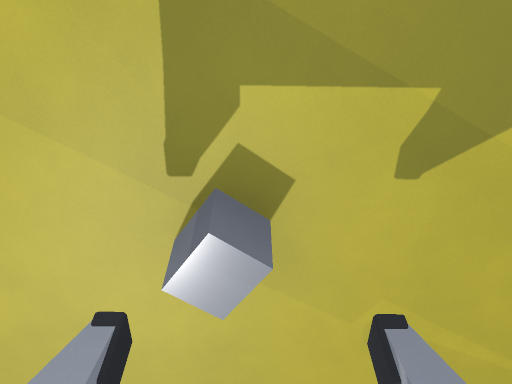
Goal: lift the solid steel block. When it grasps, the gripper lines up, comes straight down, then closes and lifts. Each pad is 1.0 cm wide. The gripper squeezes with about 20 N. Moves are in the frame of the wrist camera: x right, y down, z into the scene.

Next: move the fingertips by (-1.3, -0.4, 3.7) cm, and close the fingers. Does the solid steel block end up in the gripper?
No

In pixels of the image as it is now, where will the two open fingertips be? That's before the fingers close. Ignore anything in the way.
(124, 283) and (307, 285)
